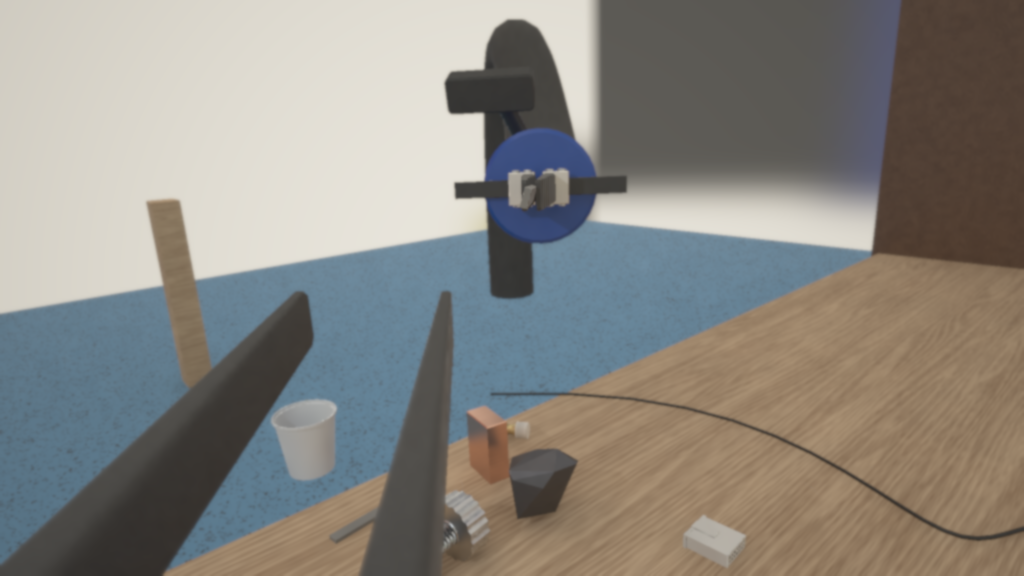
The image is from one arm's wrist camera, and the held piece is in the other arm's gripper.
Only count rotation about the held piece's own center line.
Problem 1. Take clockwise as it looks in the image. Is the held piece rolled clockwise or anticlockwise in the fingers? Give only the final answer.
Clockwise
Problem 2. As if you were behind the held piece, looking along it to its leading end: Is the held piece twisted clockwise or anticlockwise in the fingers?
Anticlockwise
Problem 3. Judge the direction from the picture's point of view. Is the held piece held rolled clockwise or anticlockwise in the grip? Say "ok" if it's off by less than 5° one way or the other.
Clockwise
